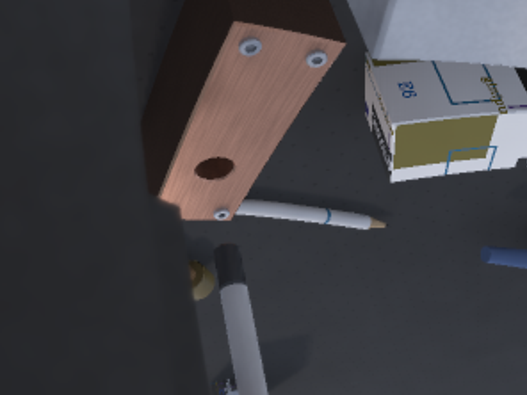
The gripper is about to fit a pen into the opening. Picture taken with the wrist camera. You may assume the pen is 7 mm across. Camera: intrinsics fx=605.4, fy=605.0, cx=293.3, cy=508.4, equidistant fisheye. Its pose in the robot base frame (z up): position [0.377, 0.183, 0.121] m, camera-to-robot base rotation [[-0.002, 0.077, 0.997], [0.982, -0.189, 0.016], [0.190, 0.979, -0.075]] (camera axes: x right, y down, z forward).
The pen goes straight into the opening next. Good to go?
Yes. It's lined up and straight, so slide it straight in.

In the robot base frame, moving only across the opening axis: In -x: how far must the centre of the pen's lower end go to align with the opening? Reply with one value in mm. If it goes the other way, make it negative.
-1.3

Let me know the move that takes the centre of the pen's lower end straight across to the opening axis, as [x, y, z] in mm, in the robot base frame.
[1.3, 0.8, 0.0]

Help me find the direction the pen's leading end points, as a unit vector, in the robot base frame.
[0.01, 0.00, -1.00]

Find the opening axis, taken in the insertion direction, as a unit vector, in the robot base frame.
[0.00, 0.00, -1.00]
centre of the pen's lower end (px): x=225, y=247
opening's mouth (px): x=214, y=169
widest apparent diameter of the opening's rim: 38 px
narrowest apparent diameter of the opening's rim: 22 px
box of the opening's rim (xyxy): [195, 158, 233, 180]
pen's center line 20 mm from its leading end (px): x=238, y=314
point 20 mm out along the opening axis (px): x=225, y=226
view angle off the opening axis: 53°
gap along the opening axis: 27.6 mm
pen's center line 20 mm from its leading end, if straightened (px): x=238, y=314
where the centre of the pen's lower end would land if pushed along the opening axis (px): x=211, y=167
